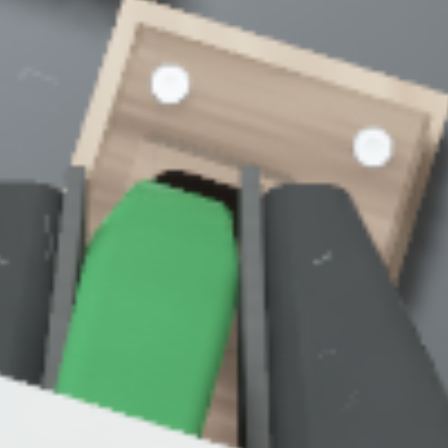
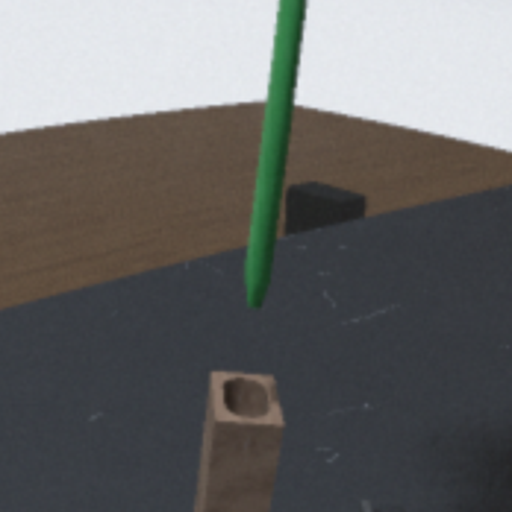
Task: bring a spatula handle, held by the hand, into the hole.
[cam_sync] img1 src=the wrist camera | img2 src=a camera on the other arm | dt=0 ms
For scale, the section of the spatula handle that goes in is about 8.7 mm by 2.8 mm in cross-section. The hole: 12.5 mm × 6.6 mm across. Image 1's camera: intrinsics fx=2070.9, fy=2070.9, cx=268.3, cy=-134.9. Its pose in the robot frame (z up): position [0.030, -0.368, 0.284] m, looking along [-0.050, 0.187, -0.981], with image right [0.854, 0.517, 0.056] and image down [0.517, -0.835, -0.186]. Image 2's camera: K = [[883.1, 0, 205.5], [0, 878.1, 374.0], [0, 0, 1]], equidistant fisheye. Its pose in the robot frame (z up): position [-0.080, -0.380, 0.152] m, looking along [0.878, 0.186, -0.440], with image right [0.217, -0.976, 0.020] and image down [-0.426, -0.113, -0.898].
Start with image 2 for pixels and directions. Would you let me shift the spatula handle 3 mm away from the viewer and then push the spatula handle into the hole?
Yes. It's already straight, so go ahead.
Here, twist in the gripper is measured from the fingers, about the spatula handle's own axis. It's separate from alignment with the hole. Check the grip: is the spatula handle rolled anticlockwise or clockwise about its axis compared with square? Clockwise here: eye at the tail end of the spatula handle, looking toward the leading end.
Clockwise
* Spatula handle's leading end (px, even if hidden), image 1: (180, 205)
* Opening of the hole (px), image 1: (207, 215)
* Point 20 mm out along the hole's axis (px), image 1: (207, 231)
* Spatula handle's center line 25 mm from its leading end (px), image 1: (175, 224)
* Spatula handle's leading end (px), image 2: (253, 301)
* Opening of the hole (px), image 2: (245, 397)
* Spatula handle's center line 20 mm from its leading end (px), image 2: (272, 157)
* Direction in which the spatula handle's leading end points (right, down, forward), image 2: [-0.10, 0.89, 0.44]
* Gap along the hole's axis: 16 mm
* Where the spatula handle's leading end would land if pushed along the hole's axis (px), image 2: (239, 405)
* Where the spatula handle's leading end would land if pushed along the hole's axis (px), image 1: (182, 195)
